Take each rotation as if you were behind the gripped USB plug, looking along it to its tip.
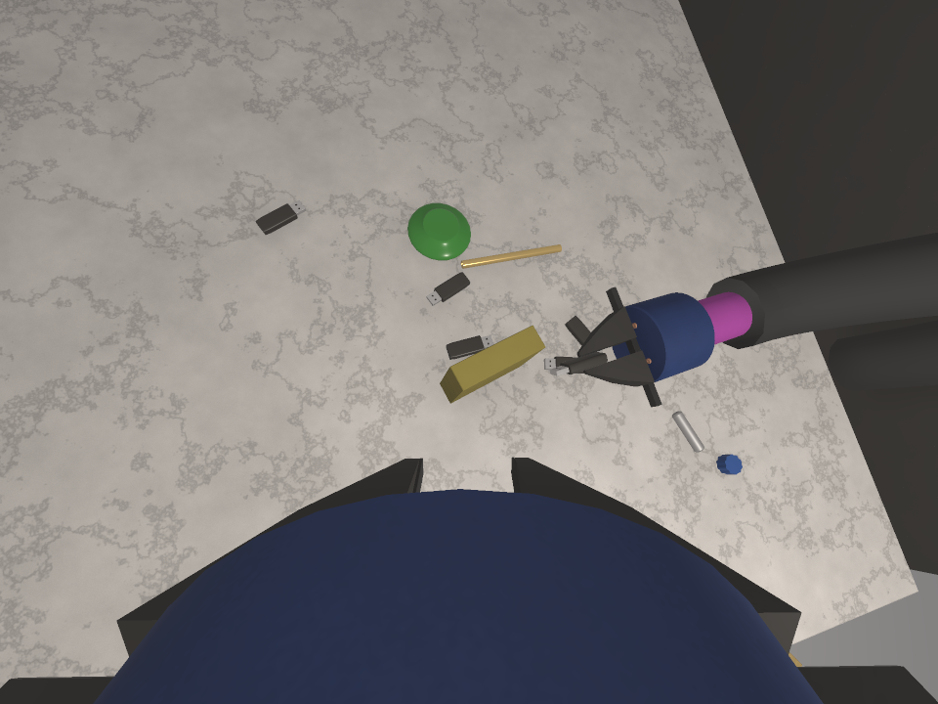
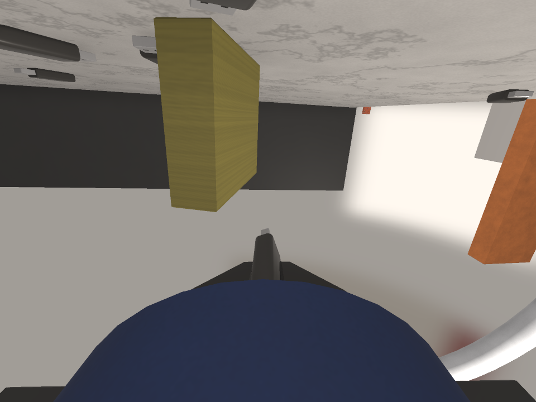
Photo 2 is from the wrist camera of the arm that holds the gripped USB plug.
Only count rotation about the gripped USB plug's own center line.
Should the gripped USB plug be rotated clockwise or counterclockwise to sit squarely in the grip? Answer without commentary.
Clockwise
